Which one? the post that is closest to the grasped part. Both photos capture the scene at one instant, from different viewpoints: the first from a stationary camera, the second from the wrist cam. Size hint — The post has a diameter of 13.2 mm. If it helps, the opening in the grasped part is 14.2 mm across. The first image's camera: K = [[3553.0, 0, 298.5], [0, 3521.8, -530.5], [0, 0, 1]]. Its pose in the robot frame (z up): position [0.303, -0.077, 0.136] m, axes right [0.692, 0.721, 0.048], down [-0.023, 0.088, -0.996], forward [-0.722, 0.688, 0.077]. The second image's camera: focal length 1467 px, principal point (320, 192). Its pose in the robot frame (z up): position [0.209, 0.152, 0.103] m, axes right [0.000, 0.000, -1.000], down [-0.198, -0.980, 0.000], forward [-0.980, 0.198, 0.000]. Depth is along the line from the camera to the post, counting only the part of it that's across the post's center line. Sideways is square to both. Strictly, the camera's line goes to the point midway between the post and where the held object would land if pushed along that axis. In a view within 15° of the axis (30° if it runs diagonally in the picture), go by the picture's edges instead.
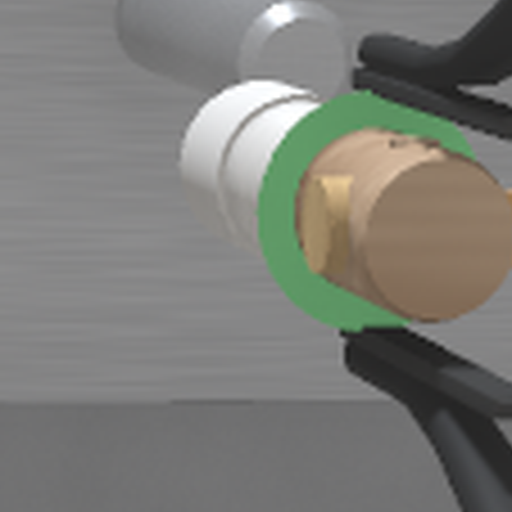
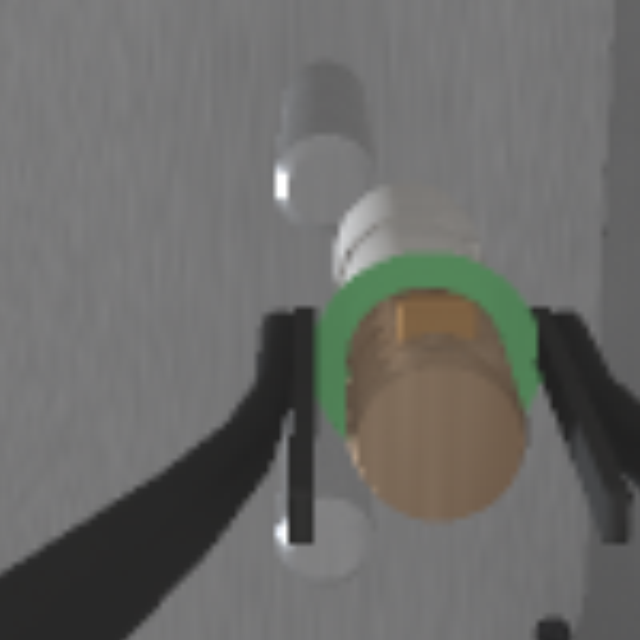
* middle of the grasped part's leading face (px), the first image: (259, 164)
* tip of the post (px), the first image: (302, 64)
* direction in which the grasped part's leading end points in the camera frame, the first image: [-0.30, 0.07, 0.95]
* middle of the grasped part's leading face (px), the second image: (407, 250)
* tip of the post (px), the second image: (326, 188)
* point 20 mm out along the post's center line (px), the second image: (327, 233)
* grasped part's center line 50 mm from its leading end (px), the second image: (435, 416)
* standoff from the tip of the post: 6.4 mm
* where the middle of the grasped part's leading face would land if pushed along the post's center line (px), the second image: (404, 235)
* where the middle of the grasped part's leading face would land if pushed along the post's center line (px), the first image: (241, 156)
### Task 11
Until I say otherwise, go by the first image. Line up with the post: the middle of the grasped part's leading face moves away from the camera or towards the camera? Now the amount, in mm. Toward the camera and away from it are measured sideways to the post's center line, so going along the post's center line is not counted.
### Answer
away, 2.6 mm
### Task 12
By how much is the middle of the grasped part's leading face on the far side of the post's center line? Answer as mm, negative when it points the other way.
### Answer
-2.6
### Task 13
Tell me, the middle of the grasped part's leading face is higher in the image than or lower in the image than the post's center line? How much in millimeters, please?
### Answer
lower, 11.4 mm
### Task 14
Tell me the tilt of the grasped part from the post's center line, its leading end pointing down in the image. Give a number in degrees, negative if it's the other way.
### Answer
0.4
